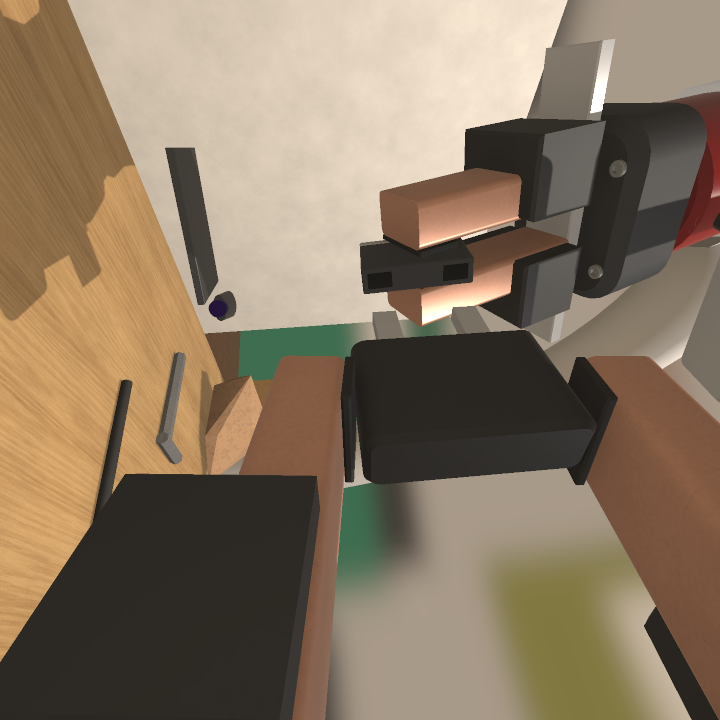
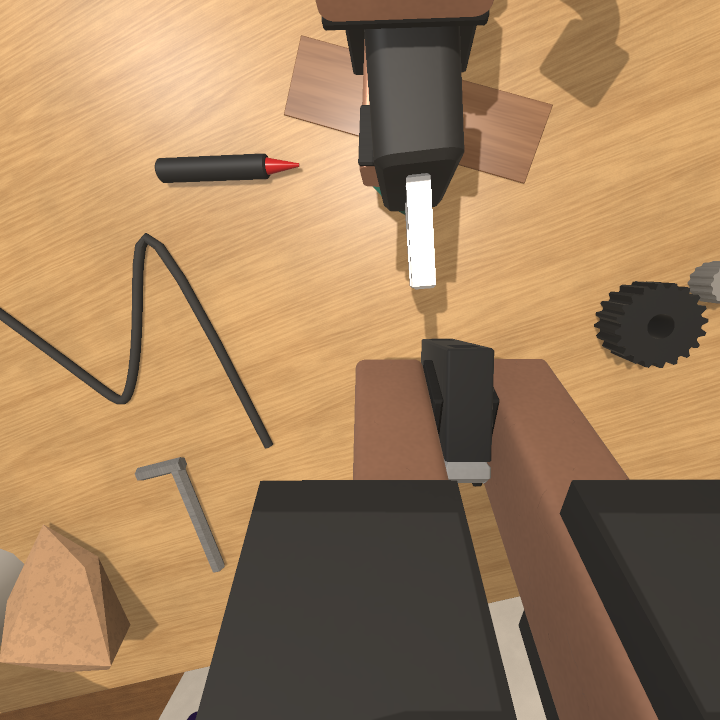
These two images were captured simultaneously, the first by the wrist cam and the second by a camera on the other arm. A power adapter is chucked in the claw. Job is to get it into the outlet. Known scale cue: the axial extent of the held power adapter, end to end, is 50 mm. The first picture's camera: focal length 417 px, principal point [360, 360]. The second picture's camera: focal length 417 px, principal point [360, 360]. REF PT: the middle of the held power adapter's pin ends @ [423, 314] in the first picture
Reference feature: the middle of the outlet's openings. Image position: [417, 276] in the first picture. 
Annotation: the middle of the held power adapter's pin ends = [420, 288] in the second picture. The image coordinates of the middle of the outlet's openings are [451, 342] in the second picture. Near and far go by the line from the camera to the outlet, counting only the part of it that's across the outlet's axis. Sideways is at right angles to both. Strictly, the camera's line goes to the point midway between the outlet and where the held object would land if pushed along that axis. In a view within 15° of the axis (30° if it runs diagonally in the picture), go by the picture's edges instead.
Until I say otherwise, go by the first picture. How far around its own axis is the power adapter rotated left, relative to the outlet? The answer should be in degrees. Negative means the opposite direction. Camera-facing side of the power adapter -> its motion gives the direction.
-5
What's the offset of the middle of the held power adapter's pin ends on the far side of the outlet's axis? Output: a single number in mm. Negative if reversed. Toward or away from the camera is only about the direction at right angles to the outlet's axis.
6.2
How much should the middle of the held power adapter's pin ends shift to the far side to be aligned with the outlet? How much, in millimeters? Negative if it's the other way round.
-6.2
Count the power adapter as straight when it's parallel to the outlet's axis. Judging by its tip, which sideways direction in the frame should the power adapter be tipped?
Right
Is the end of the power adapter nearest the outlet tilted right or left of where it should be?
left
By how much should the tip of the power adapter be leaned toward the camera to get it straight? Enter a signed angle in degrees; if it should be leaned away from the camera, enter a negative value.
-5°
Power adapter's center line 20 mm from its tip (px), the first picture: [441, 358]
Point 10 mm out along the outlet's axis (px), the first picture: [422, 291]
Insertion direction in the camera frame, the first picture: [-0.02, -0.57, 0.82]
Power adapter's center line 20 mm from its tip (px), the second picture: [415, 185]
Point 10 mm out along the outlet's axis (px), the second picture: [452, 293]
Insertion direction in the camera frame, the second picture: [0.00, 0.99, 0.10]
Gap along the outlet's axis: 11.2 mm
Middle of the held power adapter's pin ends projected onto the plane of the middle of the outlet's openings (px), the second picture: [420, 342]
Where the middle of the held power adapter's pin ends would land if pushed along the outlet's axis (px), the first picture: [418, 296]
